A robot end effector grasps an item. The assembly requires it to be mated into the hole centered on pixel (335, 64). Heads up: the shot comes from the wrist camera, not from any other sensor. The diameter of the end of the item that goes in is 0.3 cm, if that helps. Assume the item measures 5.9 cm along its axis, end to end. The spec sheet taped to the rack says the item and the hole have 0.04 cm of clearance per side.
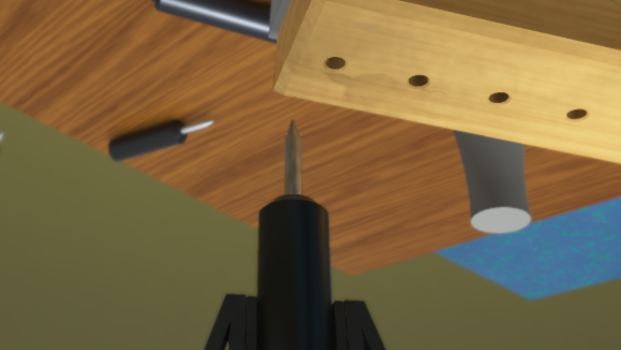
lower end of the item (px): [292, 120]
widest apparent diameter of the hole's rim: 20 px
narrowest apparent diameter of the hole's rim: 13 px
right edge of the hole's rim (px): [345, 65]
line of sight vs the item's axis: 55.6°
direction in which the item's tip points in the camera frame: [0.03, -0.82, 0.57]
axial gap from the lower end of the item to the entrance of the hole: 13.7 mm
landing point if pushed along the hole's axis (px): [296, 60]
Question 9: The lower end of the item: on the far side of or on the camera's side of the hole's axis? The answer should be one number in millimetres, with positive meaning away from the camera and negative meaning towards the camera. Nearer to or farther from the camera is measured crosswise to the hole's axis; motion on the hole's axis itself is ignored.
-0.9
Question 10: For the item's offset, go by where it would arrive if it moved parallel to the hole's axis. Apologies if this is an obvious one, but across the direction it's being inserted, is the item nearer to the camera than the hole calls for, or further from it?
nearer
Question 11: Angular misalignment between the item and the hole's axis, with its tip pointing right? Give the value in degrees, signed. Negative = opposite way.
-3.2
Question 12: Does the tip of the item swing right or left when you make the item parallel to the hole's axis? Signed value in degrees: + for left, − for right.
-3.2
